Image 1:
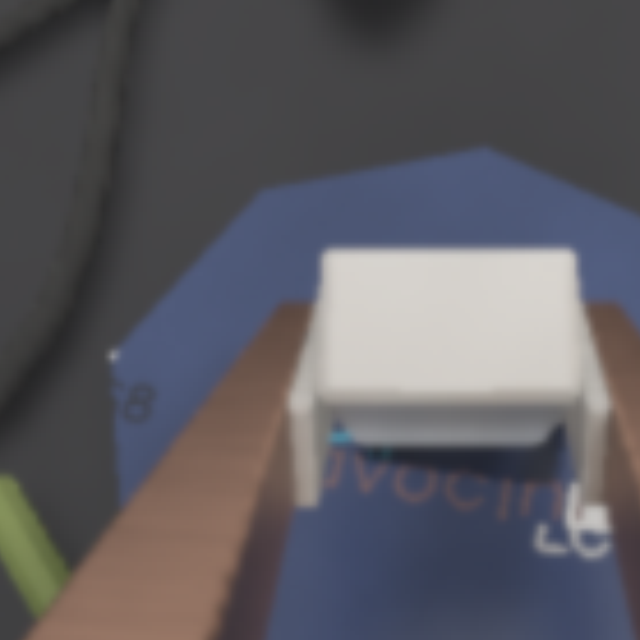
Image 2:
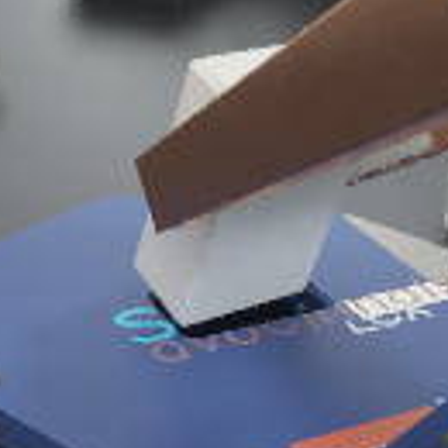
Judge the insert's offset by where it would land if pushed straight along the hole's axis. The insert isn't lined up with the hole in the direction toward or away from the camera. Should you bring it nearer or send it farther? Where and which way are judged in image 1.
Nearer
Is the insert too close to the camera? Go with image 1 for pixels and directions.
No.
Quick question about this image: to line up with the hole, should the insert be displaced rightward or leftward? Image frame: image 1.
It should be displaced rightward.
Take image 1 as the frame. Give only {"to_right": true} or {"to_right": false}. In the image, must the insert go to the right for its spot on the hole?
{"to_right": true}
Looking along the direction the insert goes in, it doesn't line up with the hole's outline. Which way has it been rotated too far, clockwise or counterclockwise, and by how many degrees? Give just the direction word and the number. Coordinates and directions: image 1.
counterclockwise 9.5
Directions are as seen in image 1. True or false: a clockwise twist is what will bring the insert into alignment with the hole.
True
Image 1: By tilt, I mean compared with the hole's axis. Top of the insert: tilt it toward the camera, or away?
Away
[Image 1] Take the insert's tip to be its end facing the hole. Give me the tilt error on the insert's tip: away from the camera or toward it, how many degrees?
Away from the camera, 19.9°
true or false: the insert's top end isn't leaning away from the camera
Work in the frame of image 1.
true
